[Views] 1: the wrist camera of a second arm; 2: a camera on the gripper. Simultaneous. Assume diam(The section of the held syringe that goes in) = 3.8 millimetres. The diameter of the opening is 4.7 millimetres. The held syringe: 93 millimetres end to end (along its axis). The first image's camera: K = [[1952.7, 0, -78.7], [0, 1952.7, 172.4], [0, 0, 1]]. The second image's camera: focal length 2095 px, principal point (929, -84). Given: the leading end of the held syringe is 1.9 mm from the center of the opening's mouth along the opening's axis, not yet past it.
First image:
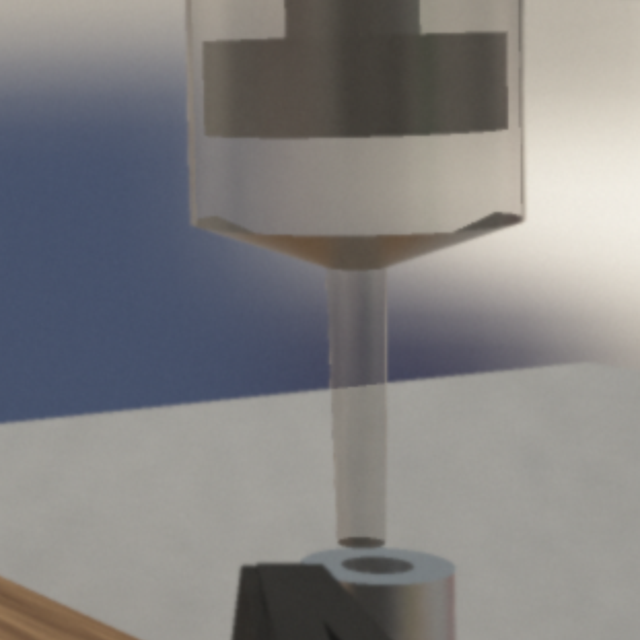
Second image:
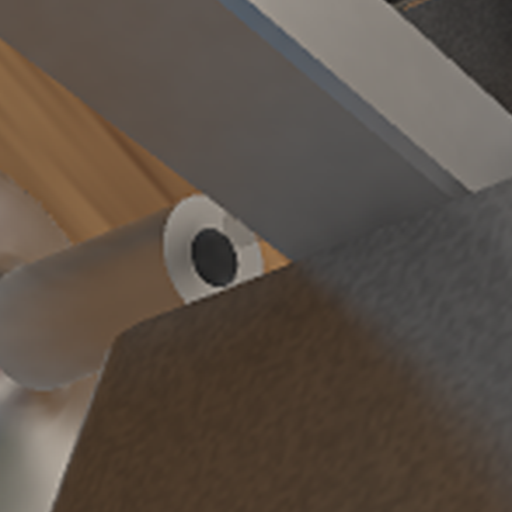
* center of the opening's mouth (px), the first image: (377, 565)
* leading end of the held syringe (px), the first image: (361, 542)
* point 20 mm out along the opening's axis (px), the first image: (374, 259)
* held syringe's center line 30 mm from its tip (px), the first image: (353, 76)
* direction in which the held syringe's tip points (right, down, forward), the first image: [0.03, 1.00, 0.06]
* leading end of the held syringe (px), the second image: (237, 227)
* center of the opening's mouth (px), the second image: (214, 257)
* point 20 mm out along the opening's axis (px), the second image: (421, 175)
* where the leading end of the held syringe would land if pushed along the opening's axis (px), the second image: (219, 235)
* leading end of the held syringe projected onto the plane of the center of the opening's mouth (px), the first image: (361, 571)
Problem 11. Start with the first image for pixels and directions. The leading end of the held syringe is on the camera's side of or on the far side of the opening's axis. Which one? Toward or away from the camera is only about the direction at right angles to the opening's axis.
camera's side
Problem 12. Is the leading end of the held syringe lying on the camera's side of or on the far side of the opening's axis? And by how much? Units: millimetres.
camera's side, 2 mm
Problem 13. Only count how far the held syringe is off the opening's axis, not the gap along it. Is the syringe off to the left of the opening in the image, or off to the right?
It's off to the left.
